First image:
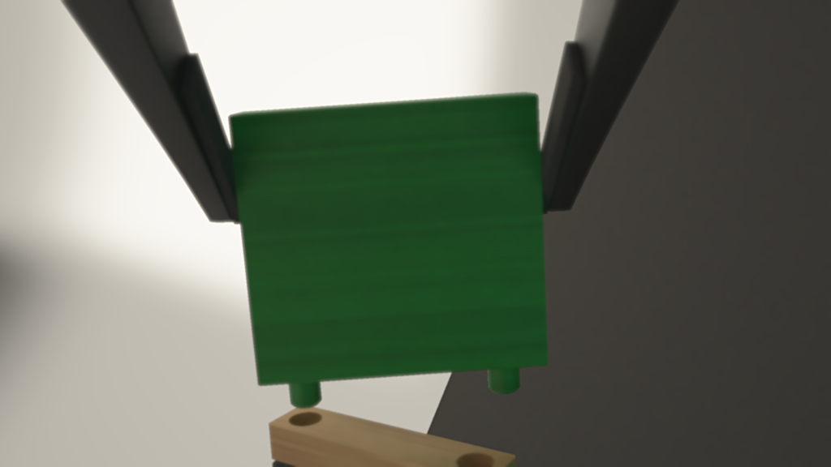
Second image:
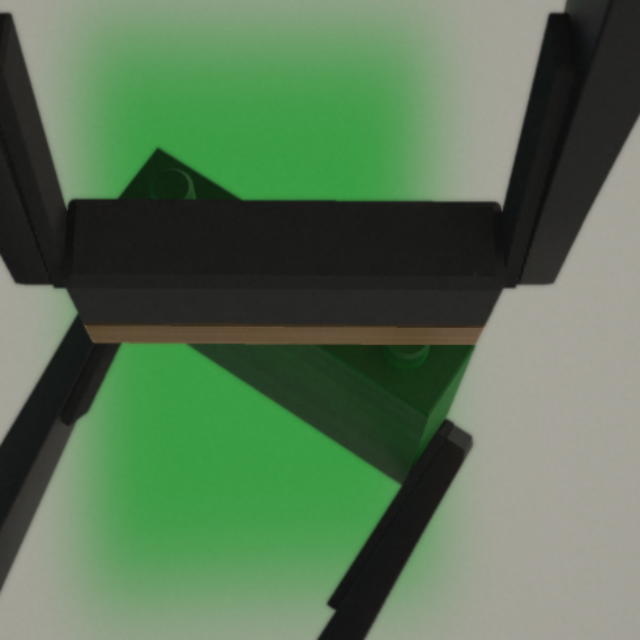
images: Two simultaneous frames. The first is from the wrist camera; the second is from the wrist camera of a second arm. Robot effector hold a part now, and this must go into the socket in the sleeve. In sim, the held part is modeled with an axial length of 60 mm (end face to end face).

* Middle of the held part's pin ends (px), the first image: [405, 396]
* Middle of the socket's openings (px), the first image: [384, 438]
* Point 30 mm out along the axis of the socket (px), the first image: [376, 292]
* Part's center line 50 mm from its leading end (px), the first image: [387, 153]
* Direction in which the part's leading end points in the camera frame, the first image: [0.07, 0.98, 0.20]
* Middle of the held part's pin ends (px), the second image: [287, 259]
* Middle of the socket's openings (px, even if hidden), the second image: [284, 303]
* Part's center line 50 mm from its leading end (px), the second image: [292, 359]
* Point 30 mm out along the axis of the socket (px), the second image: [285, 363]
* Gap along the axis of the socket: 5.7 mm
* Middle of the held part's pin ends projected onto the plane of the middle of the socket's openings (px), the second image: [287, 245]
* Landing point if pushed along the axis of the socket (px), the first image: [406, 422]

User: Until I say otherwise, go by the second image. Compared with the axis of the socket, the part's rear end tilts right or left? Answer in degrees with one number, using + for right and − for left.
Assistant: 1

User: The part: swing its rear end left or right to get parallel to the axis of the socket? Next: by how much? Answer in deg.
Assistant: Left, 1 deg

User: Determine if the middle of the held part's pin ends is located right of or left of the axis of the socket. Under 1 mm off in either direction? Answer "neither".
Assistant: neither

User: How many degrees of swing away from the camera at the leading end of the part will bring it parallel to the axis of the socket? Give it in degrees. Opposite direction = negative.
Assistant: -1

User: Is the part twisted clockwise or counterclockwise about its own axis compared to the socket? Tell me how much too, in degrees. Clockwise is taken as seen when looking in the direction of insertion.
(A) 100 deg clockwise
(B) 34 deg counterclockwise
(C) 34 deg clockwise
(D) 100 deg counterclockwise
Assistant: B

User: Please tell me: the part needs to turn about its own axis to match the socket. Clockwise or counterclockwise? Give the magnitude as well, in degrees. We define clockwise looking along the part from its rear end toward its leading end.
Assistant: Clockwise, 34 deg

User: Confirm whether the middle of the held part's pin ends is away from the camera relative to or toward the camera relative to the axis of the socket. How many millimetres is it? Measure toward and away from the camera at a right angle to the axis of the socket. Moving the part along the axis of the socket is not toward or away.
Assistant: Away, 8.5 mm

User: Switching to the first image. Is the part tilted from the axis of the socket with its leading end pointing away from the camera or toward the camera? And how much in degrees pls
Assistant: 0 deg

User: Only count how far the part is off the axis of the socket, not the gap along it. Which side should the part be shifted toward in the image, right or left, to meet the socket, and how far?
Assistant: Left, 4.7 mm

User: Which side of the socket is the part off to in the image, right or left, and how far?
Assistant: Right, 4.7 mm
